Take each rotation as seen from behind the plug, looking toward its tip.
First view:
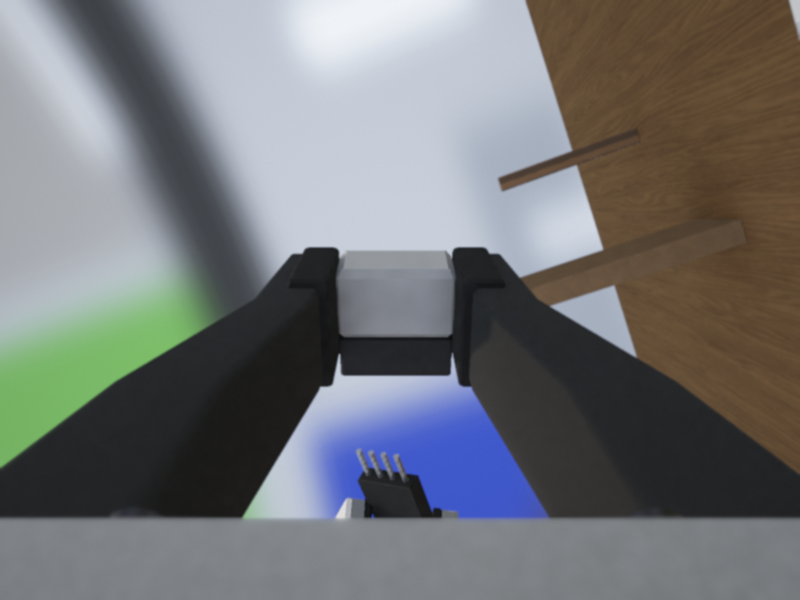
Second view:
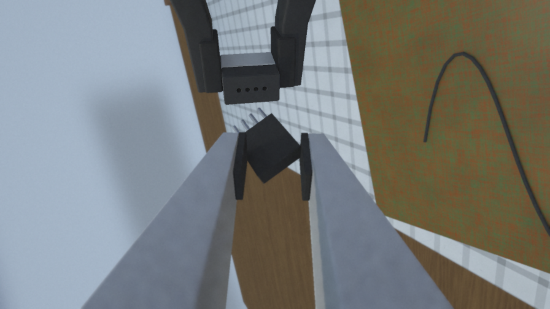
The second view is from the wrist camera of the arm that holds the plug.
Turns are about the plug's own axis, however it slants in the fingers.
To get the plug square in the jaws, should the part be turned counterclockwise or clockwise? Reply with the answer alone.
clockwise

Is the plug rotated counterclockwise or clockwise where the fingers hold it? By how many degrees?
counterclockwise, 26 degrees
